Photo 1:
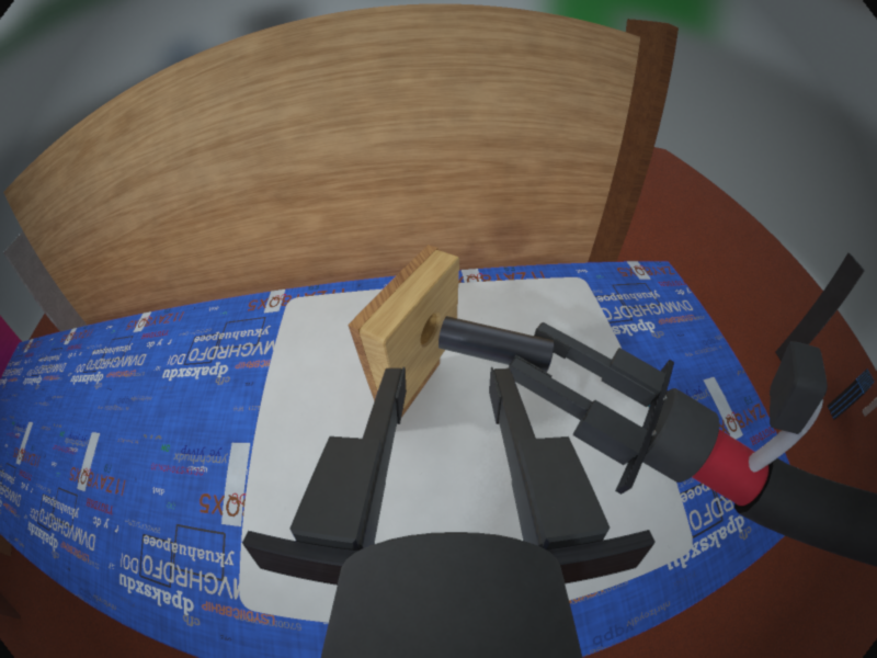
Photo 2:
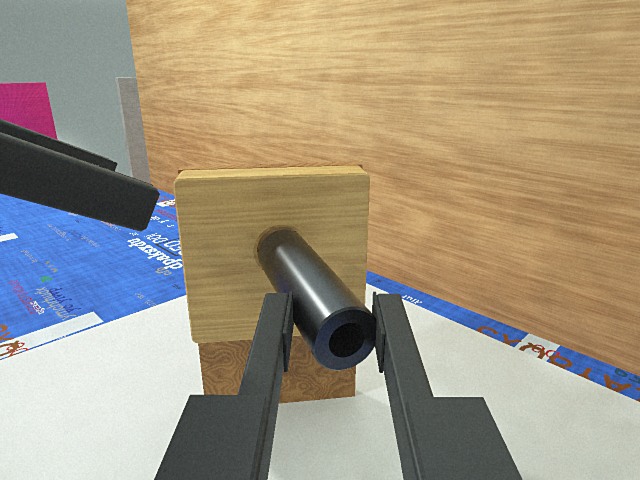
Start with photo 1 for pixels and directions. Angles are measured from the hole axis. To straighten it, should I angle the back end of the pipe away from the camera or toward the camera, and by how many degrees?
Toward the camera, 8 degrees

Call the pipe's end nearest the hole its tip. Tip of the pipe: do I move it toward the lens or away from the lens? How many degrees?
Away from the lens, 8°

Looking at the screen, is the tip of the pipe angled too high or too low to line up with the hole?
Too low

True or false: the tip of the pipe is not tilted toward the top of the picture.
True

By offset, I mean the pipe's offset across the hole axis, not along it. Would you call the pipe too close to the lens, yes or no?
Yes

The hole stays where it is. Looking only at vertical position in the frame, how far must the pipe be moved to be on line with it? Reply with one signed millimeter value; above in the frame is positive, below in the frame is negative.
-2.2 mm

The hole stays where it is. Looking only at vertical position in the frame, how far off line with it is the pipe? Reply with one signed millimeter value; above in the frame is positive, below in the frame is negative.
+2.2 mm

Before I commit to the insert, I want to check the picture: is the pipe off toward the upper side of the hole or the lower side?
It's off toward the upper side in the picture.
